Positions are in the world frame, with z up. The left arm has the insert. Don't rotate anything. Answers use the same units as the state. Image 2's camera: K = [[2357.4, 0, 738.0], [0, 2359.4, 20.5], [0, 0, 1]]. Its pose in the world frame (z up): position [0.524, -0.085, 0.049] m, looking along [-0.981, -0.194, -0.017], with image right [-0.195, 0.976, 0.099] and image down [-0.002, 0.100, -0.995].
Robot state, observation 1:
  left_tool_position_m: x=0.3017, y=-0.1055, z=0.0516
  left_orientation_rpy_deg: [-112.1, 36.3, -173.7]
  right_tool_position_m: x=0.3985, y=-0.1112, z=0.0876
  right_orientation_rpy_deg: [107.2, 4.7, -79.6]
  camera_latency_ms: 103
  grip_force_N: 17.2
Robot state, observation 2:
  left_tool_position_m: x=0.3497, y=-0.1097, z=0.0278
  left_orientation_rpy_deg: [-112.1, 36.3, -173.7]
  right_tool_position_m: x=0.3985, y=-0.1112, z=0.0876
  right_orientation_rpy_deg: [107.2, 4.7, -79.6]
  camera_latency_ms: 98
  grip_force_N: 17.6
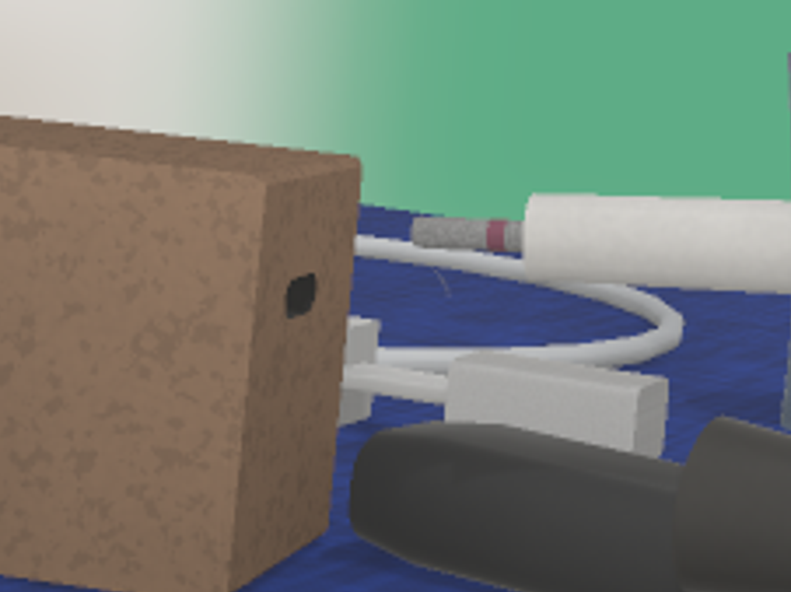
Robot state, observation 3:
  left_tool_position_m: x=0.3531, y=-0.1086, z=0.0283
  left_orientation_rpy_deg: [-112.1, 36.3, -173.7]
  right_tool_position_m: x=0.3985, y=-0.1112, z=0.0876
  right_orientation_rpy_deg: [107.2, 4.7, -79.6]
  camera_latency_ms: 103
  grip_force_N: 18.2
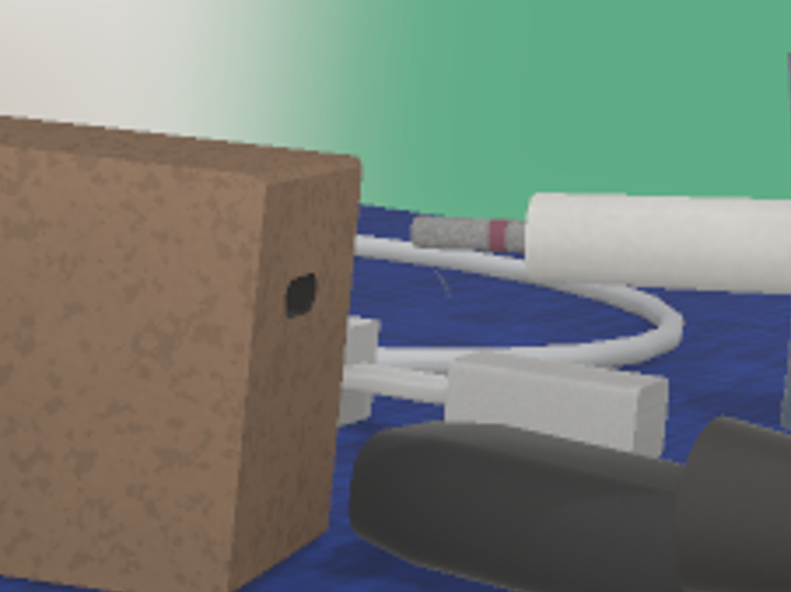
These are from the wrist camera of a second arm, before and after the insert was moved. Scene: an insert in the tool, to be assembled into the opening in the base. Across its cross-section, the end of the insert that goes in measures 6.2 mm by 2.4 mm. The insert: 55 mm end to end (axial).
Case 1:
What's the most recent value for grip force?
18.2 N
